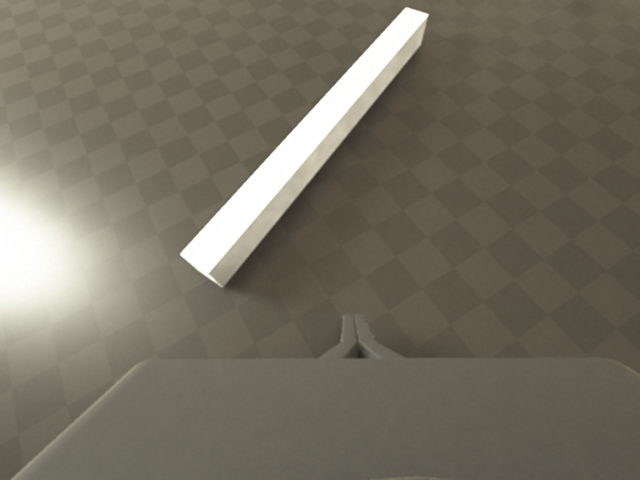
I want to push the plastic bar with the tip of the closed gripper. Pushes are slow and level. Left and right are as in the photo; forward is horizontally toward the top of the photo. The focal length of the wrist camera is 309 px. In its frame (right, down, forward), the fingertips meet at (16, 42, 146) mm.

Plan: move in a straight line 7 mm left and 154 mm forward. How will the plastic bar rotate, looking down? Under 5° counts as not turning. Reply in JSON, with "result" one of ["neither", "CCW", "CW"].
{"result": "neither"}
